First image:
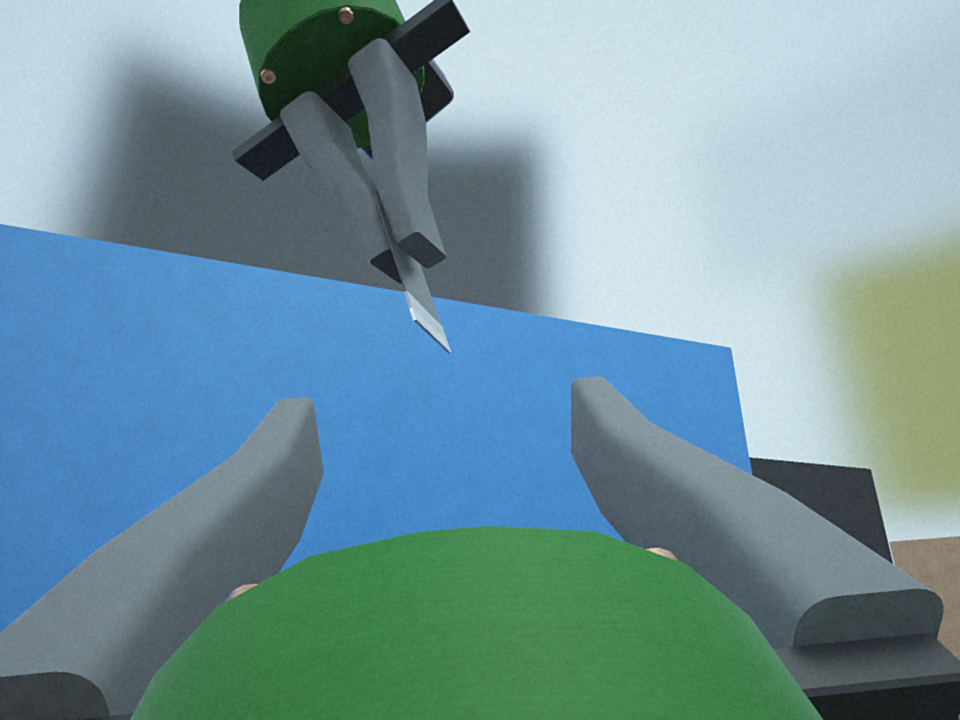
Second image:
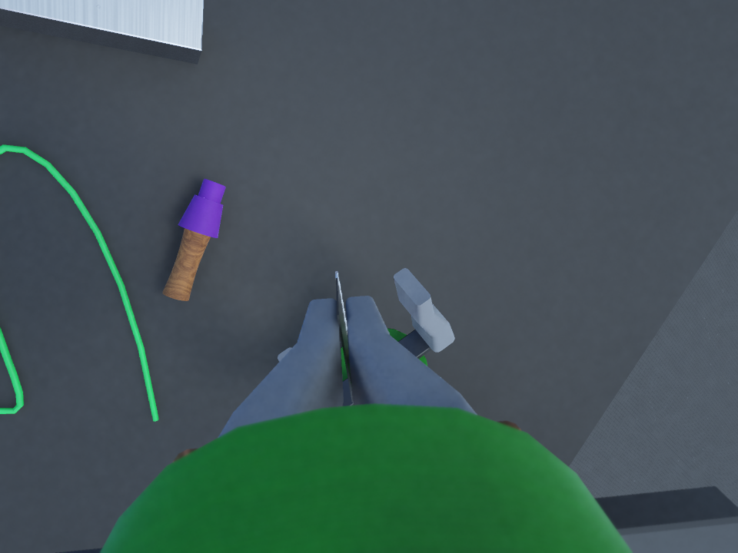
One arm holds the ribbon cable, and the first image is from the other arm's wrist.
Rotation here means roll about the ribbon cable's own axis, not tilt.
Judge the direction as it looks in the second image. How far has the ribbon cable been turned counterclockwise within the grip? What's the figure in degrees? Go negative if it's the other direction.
5
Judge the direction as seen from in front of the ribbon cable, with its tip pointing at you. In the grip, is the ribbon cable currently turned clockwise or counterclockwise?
clockwise
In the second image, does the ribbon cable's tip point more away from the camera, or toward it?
away
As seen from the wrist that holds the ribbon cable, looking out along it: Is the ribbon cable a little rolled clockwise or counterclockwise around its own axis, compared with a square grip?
counterclockwise
